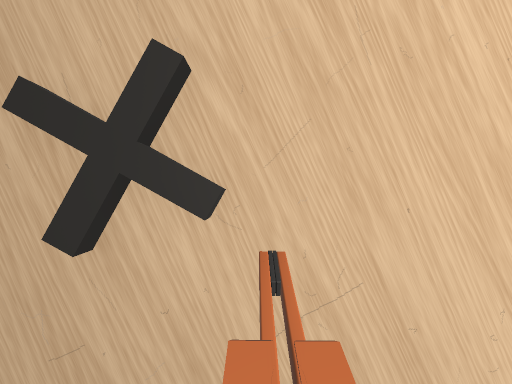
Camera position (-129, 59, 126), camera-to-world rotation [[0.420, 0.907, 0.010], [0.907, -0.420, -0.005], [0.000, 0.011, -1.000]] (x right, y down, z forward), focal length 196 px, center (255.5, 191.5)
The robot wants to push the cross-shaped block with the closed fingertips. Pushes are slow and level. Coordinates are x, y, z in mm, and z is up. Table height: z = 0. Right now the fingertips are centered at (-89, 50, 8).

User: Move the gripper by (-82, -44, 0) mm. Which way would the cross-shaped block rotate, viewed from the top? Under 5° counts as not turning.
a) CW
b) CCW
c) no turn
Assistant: c

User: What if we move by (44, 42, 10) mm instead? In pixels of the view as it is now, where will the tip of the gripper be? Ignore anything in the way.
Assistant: (375, 303)

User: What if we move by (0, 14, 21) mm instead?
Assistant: (300, 259)
